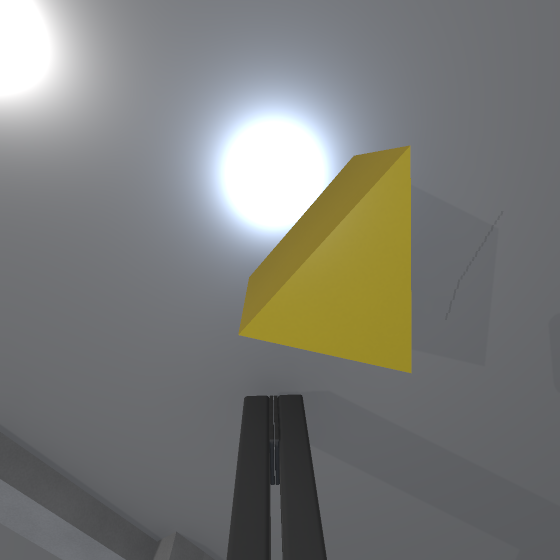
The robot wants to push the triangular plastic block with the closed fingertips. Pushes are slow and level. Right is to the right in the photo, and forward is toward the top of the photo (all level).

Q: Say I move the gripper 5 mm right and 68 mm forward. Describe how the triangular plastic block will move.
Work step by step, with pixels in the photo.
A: The push goes from (273, 416) to (288, 231).
In the photo, it goes mostly up.
The center of mass is at (333, 268). Projected to the push's height, it's at (327, 260).
The push's line passes left of the center of mass.
Pushing up, left of the center of mass, turns it clockwise.
Answer: It slides, and turns clockwise by about 35° (seen from above).
